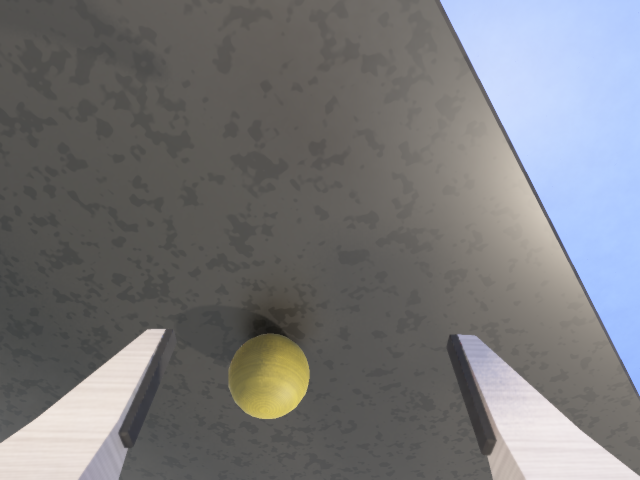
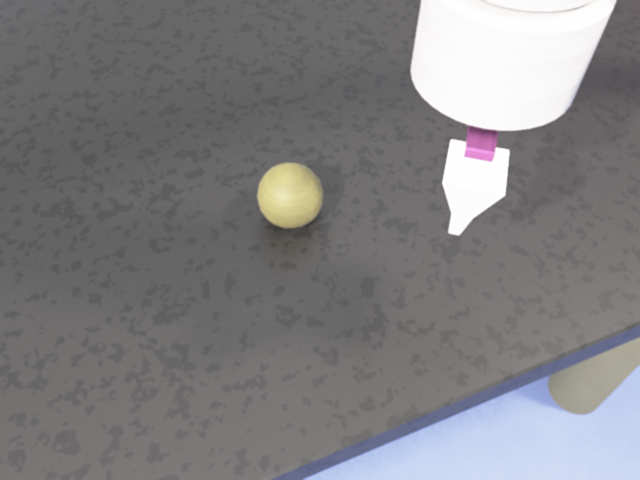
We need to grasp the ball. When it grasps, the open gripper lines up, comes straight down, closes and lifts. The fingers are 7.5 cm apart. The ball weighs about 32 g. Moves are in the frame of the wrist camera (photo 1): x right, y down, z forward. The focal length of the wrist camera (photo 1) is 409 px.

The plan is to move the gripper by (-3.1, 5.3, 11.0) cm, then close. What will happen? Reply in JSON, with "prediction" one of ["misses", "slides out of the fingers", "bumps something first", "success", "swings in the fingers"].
{"prediction": "slides out of the fingers"}
